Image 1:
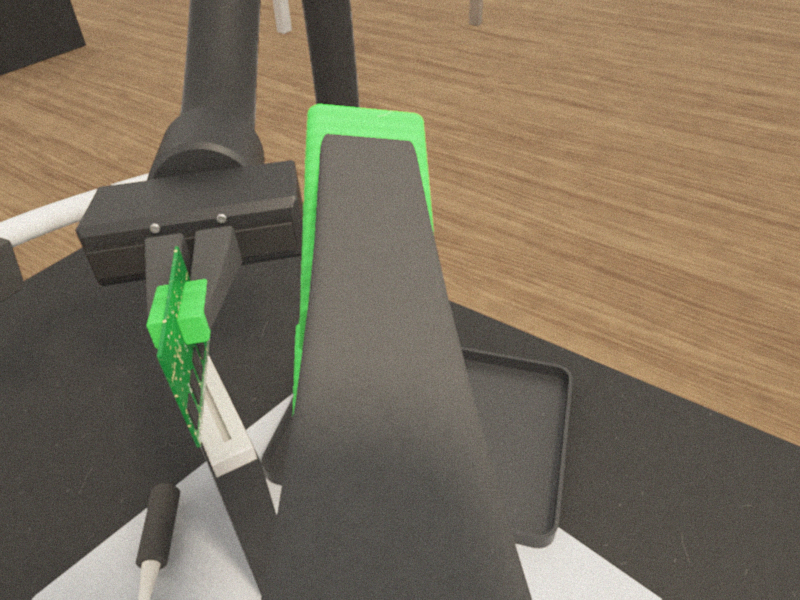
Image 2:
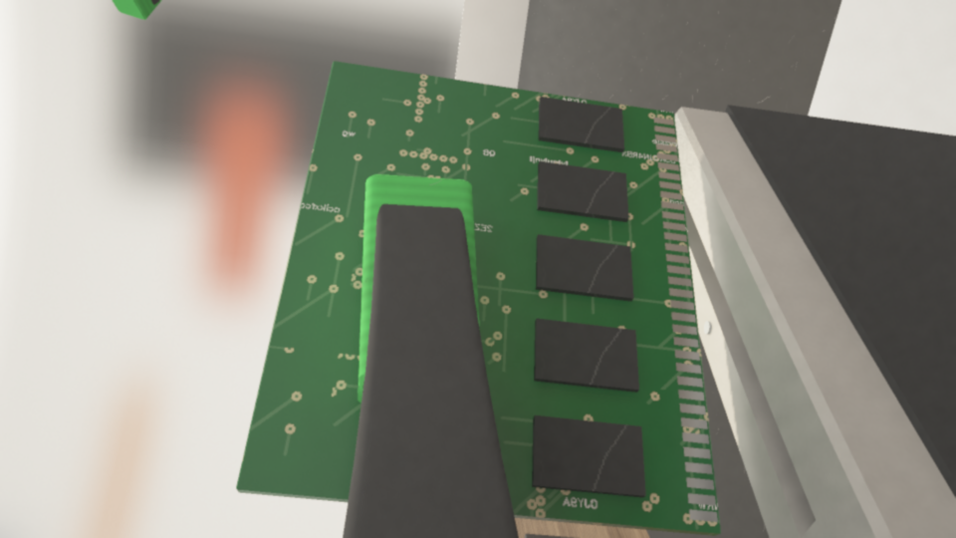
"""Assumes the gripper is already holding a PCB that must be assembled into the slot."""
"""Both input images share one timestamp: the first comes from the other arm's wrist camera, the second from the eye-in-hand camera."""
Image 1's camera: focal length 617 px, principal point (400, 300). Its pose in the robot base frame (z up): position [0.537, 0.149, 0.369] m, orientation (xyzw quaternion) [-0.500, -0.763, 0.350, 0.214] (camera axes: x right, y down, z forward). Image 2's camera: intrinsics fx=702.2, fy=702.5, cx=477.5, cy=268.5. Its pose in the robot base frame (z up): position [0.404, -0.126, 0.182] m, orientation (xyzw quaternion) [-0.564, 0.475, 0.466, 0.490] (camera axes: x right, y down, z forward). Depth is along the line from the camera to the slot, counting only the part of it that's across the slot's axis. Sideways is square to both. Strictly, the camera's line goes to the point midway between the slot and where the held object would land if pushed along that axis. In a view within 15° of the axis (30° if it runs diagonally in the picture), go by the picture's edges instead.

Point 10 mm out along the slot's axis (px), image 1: (199, 374)
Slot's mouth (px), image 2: (719, 305)
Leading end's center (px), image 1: (204, 387)
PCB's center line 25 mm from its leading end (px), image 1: (190, 352)
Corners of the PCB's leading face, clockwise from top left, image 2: (675, 118), (720, 522), (715, 524), (672, 124)
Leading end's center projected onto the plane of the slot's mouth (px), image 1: (205, 392)
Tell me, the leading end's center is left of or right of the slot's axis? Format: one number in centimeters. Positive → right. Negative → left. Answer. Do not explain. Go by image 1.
0.0
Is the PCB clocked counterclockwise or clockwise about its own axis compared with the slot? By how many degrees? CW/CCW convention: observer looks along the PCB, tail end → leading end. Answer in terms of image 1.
21° clockwise
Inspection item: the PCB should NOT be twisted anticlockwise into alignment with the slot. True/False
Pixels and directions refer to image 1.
False
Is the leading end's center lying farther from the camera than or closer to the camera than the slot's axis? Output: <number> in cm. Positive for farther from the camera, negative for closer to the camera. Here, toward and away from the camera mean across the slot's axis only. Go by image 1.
-0.3
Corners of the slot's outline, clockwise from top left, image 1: (180, 344), (187, 342), (232, 438), (224, 442)
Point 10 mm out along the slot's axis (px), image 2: (654, 298)
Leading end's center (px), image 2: (692, 290)
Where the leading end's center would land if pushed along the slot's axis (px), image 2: (715, 292)
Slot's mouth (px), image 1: (204, 388)
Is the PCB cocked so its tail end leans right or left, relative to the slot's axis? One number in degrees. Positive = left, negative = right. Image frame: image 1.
+1
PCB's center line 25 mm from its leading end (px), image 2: (530, 269)
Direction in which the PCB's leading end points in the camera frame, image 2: [0.99, 0.12, 0.10]
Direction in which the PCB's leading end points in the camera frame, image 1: [0.04, 0.74, 0.67]
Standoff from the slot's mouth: 0.4 cm
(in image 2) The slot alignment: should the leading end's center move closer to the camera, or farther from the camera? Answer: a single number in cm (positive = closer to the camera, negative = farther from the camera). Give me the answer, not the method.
+0.2
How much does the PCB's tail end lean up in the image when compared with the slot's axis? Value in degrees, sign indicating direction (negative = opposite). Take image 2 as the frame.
+1
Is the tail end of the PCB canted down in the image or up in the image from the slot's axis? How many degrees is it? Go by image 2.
1° up
